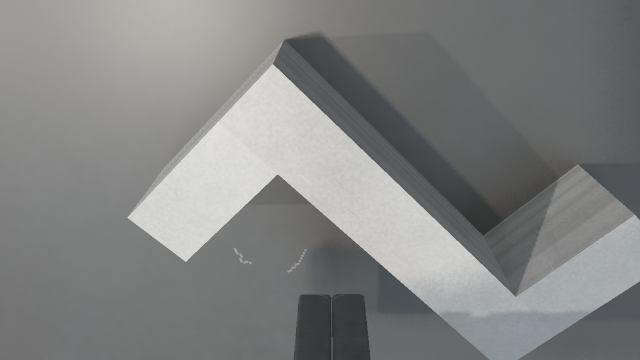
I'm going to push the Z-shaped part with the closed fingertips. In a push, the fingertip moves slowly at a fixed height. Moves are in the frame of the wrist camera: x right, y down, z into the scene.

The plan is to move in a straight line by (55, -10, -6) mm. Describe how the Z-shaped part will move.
It slides, and turns counterclockwise by about 25° (seen from above).
